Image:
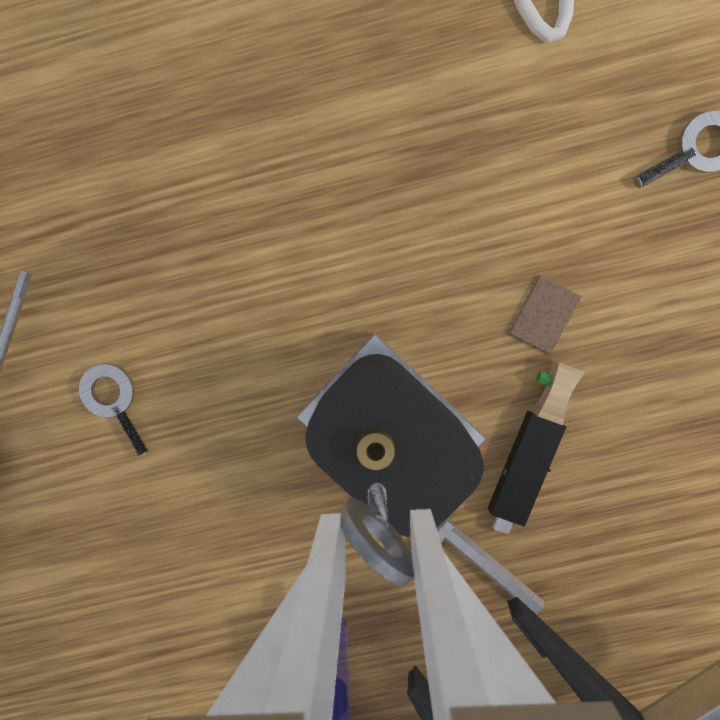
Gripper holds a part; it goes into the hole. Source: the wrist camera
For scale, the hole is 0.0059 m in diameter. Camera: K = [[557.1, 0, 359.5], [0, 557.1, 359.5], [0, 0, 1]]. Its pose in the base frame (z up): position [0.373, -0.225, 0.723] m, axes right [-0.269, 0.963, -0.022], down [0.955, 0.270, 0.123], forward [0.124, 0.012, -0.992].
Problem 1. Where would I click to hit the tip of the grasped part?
(376, 491)

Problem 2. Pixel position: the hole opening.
(375, 451)

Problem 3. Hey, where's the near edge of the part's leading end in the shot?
(376, 483)

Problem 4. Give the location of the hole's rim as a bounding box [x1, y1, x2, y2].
[366, 442, 385, 460]

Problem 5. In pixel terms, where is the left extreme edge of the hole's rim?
(366, 451)

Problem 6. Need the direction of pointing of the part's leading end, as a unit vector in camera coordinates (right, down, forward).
[0.03, -0.12, 0.99]

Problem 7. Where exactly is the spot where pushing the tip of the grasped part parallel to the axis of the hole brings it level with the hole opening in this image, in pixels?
(376, 464)

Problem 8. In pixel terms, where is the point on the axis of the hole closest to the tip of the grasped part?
(376, 477)

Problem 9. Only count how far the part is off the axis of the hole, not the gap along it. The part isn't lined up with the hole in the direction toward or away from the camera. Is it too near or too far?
Too far

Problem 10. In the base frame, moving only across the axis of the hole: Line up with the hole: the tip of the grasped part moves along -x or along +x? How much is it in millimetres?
-x, 3.8 mm

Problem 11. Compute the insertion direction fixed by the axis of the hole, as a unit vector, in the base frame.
[0.00, 0.00, -1.00]

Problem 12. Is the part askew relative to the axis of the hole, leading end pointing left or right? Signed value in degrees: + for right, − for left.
0
